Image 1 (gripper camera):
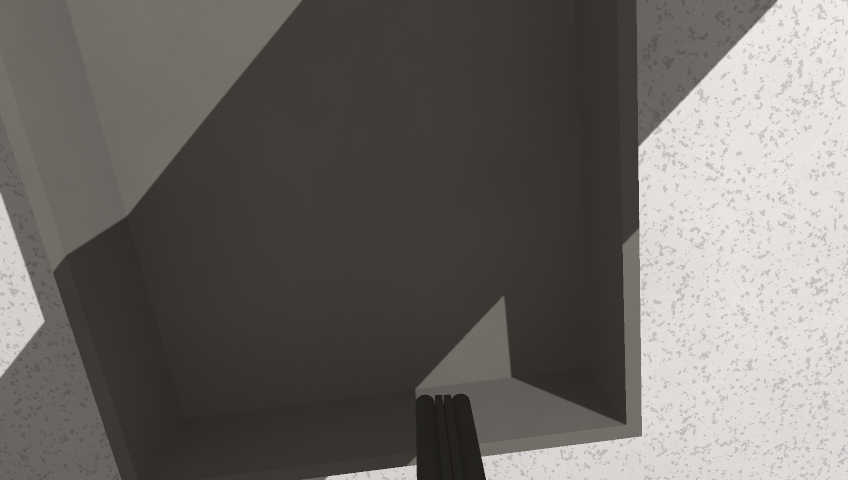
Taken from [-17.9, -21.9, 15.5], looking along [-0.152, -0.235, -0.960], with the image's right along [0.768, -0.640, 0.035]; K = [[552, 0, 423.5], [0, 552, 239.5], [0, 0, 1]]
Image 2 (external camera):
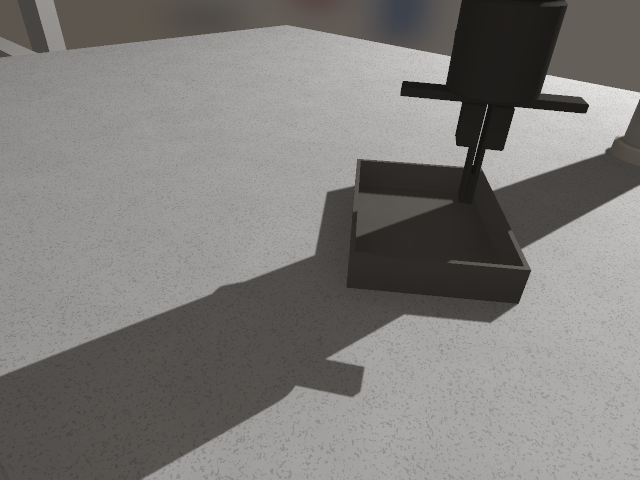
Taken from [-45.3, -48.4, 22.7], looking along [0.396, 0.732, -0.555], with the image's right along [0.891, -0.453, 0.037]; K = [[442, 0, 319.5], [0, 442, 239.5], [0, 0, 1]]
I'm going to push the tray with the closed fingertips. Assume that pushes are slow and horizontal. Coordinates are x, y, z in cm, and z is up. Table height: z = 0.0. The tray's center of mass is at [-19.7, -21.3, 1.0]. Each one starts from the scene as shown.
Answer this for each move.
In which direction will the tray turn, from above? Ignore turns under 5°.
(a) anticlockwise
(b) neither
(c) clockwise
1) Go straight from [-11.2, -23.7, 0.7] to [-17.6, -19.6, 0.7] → a
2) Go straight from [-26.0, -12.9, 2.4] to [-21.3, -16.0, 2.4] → c
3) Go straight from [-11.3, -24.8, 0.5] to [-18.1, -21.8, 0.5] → b
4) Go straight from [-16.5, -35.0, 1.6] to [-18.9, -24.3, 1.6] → c
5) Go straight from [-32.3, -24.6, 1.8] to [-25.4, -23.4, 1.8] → a
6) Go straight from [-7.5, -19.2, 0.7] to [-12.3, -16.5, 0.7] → a
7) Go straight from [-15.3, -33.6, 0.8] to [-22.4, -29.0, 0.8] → c
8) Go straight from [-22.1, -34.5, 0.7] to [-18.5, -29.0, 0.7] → a
